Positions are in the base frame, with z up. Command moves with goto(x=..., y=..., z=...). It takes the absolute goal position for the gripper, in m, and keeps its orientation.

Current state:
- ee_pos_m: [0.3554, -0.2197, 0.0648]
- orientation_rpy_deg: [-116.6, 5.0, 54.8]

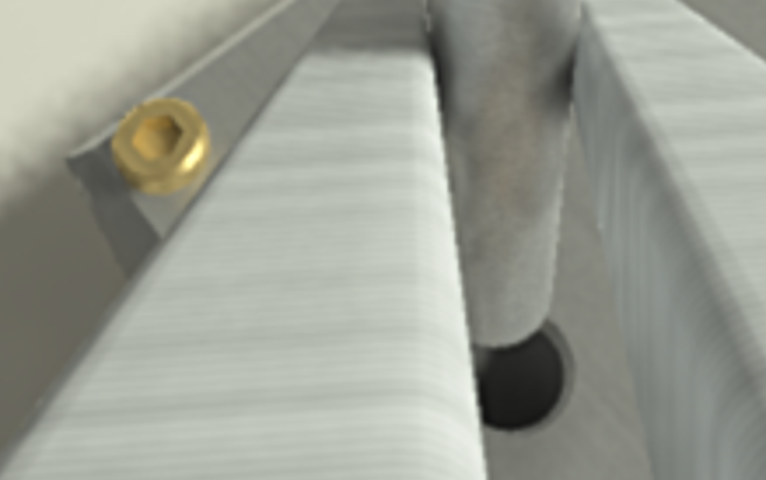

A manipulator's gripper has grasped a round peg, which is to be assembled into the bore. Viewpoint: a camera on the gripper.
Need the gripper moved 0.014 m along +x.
goto(x=0.3694, y=-0.2197, z=0.0648)
